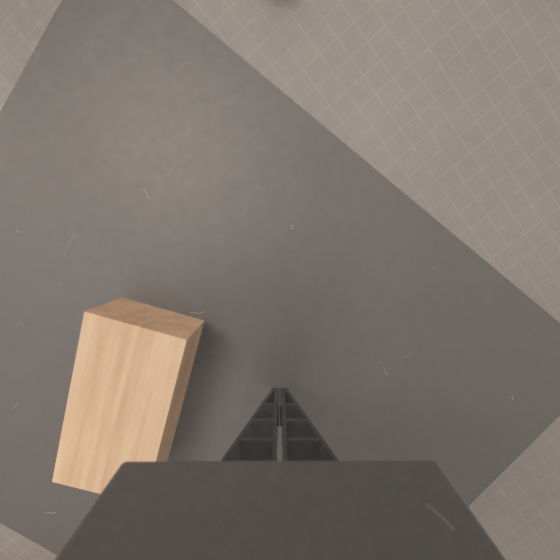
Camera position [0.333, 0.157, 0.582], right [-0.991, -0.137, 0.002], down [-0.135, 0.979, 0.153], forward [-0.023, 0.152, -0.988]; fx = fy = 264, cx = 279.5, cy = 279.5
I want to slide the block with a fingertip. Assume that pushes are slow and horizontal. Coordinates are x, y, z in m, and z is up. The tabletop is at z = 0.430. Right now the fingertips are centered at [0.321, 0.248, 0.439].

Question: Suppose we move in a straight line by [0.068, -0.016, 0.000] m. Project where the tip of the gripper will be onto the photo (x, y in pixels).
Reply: [165, 357]

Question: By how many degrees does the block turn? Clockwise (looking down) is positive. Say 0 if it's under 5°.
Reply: -24

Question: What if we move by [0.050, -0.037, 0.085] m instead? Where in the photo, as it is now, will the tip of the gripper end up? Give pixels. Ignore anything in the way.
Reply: [99, 439]

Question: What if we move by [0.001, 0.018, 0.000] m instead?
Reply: [274, 424]

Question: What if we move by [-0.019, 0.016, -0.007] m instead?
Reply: [306, 417]

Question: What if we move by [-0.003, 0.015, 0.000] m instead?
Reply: [281, 421]

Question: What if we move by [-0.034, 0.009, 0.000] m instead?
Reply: [334, 418]
